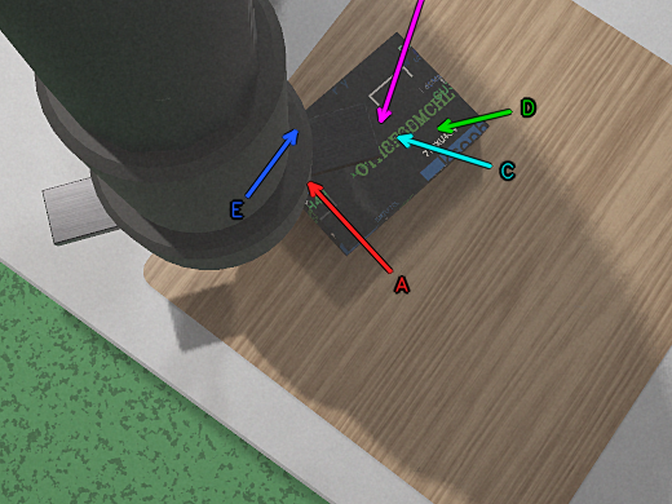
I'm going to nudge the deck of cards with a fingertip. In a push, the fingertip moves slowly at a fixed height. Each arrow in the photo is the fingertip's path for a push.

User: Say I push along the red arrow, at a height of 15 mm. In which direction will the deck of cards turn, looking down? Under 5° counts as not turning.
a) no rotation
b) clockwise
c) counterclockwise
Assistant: b
